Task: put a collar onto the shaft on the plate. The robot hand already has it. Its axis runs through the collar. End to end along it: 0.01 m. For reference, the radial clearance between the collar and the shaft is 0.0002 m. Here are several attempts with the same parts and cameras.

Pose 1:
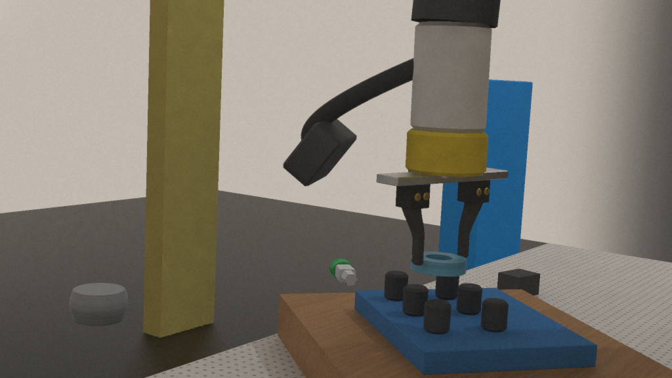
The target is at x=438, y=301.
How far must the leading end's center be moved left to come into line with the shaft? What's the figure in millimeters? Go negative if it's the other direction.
-1.5
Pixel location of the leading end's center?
x=438, y=270

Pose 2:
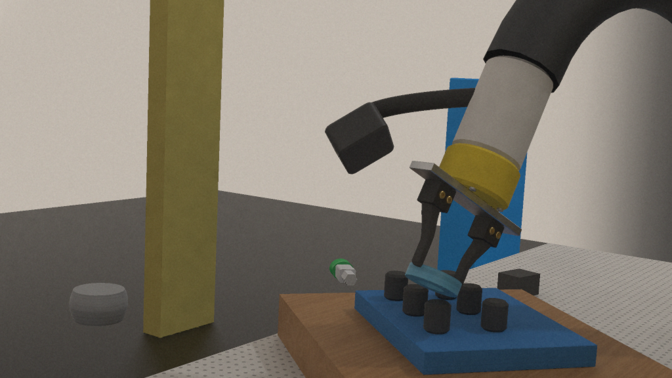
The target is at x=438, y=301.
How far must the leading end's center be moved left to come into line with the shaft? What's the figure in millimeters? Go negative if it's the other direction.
-6.0
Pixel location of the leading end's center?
x=430, y=286

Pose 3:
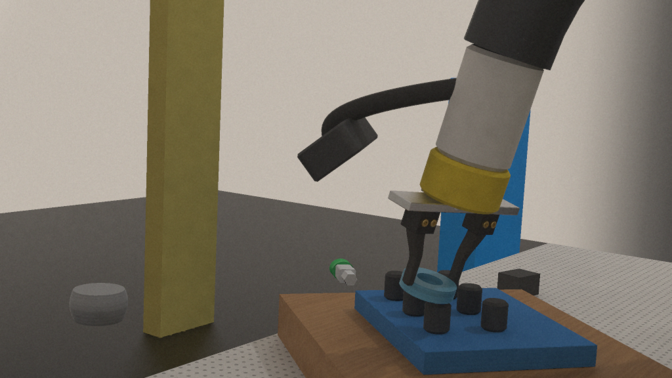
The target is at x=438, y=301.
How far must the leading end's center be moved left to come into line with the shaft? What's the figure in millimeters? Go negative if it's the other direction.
-9.1
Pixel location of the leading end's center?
x=426, y=291

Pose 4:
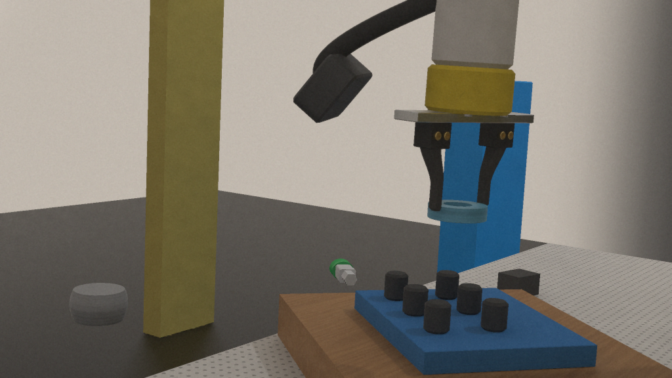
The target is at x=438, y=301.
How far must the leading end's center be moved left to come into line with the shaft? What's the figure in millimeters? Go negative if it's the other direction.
8.8
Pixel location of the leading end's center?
x=456, y=218
